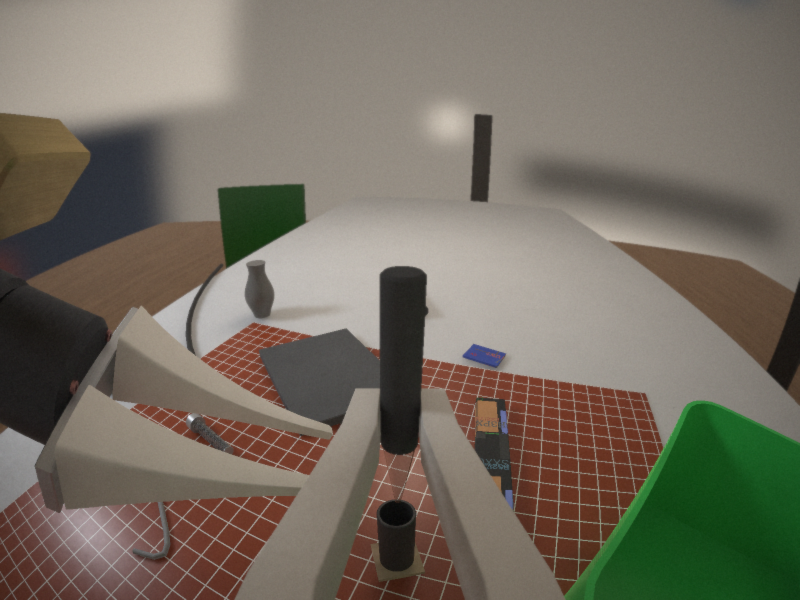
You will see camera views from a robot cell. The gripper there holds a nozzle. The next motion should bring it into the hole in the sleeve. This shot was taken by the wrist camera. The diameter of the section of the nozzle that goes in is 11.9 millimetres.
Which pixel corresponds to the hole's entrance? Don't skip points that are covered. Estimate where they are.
(396, 513)
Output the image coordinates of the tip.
(397, 500)
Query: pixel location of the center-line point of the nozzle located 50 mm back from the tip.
(400, 405)
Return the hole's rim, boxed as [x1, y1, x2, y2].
[379, 500, 413, 525]
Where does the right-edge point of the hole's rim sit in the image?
(413, 512)
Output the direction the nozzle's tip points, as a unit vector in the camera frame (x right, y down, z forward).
[-0.02, 0.93, 0.36]
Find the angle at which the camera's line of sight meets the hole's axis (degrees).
38 degrees
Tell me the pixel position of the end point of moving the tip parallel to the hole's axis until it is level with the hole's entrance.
(397, 508)
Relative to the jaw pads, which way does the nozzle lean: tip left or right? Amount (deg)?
left, 1 degree
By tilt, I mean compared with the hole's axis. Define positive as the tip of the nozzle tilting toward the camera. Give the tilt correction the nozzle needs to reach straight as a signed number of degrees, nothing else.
2
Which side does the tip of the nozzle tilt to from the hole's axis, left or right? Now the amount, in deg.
left, 1 degree
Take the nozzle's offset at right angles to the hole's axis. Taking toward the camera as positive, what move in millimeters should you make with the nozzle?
3 mm
